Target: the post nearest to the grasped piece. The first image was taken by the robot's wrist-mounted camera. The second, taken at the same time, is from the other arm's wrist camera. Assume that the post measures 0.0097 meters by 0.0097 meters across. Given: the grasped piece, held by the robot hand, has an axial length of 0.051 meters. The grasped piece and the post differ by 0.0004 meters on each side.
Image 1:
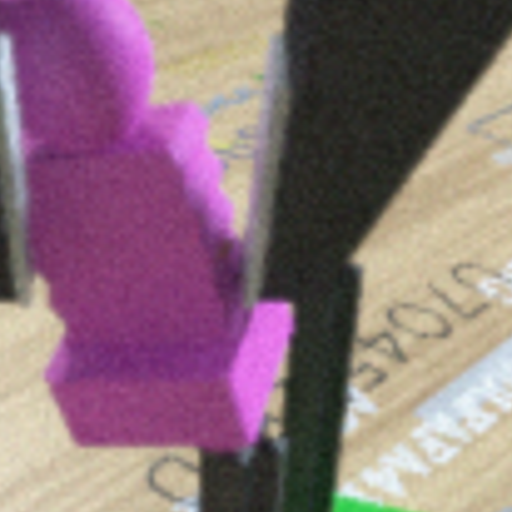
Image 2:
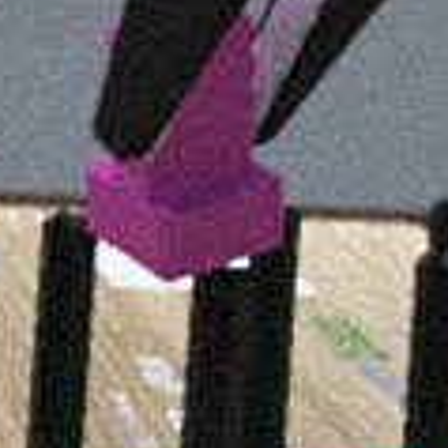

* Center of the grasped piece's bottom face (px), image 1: x=184, y=381
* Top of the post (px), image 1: x=244, y=429
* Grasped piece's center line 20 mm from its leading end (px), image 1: x=134, y=243
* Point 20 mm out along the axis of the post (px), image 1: x=254, y=277
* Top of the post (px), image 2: x=224, y=265
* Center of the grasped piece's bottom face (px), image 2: x=183, y=237
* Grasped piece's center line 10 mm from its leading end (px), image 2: x=183, y=174
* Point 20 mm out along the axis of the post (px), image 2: x=234, y=131
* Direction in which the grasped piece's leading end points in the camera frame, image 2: [0.02, 0.96, 0.27]
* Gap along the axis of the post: 4.4 mm
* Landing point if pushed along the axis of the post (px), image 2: x=181, y=267
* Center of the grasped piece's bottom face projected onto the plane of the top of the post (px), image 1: x=183, y=413
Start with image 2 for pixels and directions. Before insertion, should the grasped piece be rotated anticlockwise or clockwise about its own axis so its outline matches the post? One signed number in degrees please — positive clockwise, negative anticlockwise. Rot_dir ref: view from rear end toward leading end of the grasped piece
1.3
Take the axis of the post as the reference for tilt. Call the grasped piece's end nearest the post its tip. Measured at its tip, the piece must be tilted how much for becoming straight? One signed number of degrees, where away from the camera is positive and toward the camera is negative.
-17.2°
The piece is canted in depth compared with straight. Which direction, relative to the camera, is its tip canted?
Away from the camera
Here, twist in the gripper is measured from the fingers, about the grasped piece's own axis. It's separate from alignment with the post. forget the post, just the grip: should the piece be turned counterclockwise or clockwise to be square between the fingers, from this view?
counterclockwise
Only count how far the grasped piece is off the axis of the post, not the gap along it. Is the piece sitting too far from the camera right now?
No
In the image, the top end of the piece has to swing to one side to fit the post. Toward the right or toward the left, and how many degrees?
Toward the right, 4.1°
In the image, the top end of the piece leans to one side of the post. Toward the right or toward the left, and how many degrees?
Toward the left, 4.1°
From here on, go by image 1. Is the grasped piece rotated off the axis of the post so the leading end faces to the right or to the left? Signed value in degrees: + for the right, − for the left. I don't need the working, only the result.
16.0
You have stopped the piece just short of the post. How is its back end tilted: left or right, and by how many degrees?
Left, 16.0°
